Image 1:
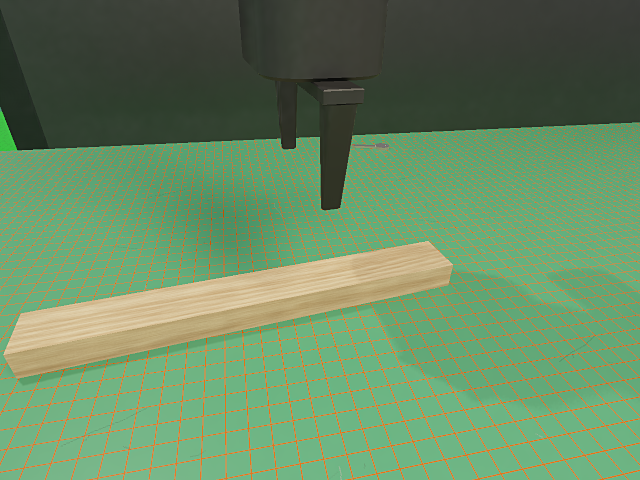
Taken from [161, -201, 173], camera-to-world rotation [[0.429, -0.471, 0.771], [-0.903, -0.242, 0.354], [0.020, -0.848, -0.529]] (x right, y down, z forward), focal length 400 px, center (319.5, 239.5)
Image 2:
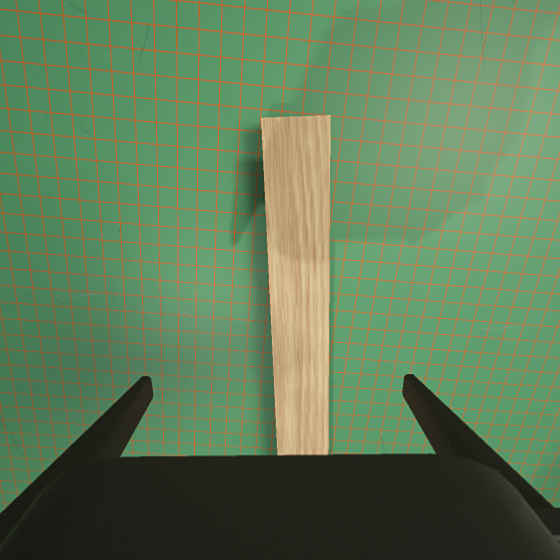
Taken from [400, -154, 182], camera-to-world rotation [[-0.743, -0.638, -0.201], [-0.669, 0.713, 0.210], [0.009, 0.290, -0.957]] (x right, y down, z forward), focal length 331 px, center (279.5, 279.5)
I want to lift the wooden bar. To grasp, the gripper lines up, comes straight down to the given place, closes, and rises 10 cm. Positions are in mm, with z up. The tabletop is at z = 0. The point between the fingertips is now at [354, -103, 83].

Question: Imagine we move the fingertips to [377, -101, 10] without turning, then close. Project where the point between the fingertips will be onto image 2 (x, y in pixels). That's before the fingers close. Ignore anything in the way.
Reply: [242, 284]

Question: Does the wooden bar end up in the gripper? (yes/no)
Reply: no

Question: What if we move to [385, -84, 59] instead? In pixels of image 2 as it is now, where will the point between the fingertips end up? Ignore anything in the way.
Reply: [189, 335]

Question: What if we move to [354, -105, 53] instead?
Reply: [280, 340]
